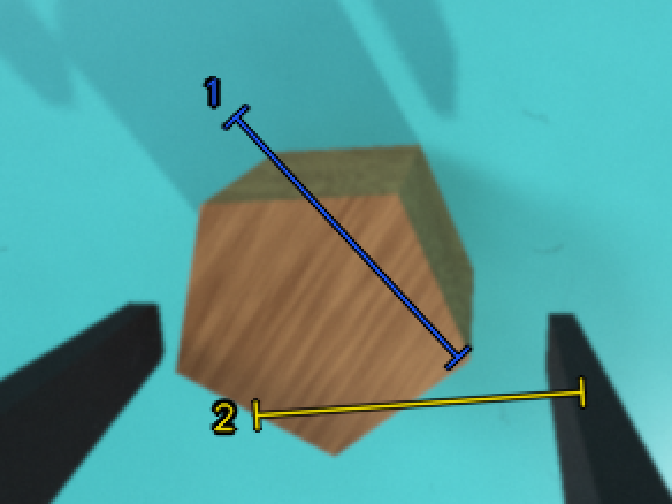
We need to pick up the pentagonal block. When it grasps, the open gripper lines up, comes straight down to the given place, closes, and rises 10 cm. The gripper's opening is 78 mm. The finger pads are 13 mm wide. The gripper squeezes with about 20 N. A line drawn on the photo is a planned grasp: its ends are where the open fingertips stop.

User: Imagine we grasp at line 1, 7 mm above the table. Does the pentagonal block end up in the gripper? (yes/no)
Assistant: yes
